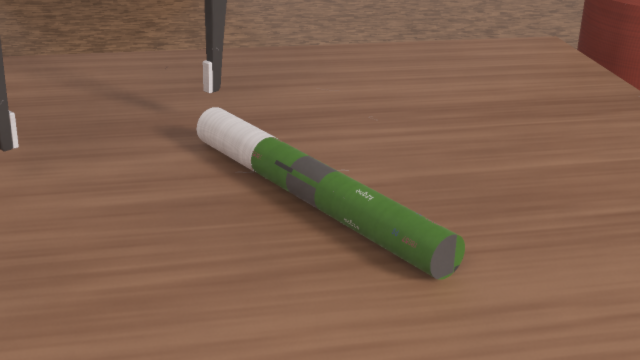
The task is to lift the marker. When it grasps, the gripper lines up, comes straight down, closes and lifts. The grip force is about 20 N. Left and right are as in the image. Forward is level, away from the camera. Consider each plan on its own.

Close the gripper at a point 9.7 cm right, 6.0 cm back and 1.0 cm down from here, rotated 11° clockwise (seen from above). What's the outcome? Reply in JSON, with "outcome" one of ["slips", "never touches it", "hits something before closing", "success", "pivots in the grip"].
{"outcome": "success"}

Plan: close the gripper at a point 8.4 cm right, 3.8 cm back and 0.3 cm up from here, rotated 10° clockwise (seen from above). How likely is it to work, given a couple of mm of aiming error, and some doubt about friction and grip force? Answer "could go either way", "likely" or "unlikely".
unlikely

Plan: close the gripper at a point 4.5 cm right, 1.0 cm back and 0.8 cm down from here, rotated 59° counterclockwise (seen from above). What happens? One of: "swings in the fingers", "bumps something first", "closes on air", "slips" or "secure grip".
slips

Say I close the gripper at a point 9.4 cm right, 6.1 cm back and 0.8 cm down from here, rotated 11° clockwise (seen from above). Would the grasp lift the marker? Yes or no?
Yes

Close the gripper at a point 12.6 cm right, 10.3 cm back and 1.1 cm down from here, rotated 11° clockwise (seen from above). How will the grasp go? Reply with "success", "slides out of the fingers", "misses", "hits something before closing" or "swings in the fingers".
misses

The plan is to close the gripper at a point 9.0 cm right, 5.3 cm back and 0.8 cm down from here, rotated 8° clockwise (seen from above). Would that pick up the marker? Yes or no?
Yes

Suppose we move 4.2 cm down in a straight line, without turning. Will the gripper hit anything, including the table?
Yes

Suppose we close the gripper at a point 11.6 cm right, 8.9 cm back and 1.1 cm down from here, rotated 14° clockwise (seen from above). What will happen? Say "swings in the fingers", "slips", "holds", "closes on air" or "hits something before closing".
holds

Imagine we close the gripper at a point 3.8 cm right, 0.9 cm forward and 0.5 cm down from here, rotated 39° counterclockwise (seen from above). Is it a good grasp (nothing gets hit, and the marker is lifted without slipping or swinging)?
No.

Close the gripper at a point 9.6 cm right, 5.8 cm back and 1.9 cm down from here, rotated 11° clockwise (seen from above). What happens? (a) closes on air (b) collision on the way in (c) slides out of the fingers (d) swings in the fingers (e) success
b
